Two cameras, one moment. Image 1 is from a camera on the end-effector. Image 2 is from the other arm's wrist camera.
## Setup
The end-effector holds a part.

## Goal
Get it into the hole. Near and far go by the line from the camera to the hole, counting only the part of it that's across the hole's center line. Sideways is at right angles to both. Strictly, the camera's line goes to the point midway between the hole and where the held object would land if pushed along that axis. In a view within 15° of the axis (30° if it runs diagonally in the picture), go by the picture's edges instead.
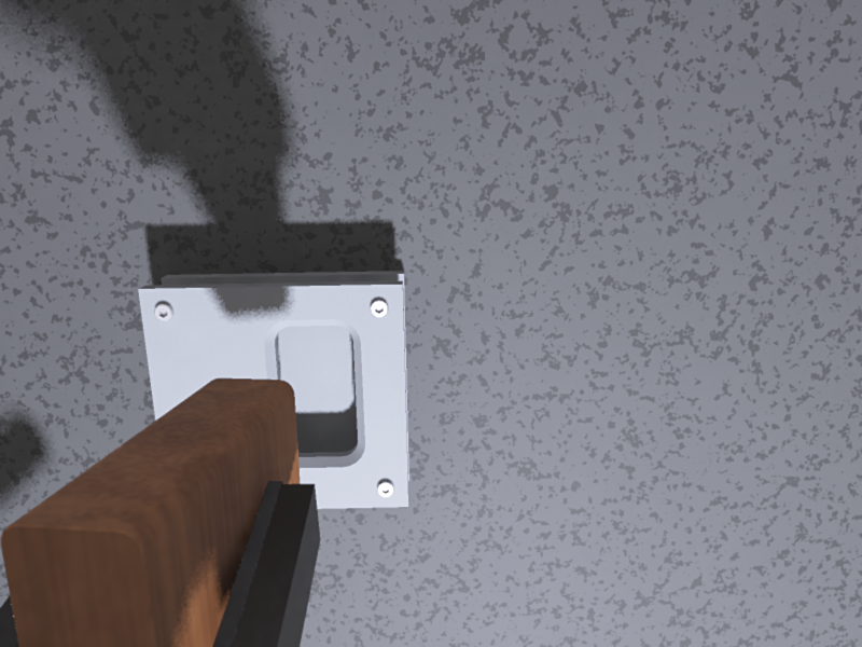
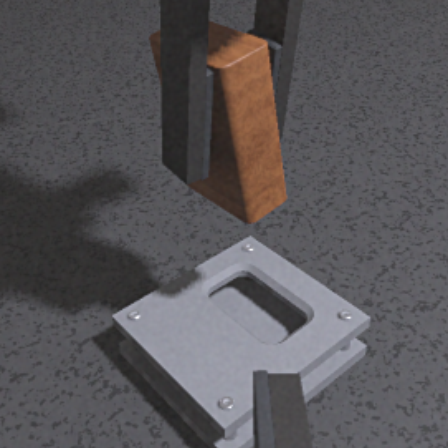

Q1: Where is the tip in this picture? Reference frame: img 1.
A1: [256, 462]

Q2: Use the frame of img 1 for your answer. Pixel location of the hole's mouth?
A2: [315, 396]

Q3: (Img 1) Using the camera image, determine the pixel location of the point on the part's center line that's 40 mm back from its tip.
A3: [125, 615]

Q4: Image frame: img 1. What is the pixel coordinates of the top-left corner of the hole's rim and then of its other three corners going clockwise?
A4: [271, 328], [351, 327], [357, 459], [282, 461]

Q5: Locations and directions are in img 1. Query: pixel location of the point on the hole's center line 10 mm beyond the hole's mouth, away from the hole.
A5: [308, 412]

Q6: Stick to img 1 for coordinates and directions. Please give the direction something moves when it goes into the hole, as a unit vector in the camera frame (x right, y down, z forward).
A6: [-0.01, -0.25, 0.97]

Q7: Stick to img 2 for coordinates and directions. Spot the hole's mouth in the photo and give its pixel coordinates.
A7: [256, 300]

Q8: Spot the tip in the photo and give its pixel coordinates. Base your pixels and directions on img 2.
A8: [234, 190]

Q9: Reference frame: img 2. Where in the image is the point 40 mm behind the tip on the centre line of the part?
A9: [210, 65]

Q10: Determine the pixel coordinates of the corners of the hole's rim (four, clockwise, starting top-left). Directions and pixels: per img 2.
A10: [202, 288], [243, 263], [313, 313], [270, 344]

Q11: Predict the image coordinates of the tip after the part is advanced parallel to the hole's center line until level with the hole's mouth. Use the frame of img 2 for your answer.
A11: [239, 298]

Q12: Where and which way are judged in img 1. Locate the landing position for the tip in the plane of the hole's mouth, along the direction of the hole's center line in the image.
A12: [301, 378]

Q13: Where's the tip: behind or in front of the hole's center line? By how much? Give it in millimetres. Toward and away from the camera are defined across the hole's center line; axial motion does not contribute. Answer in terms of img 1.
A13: In front, 2.5 mm

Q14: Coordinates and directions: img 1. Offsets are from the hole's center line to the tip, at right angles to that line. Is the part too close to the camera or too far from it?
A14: Too close
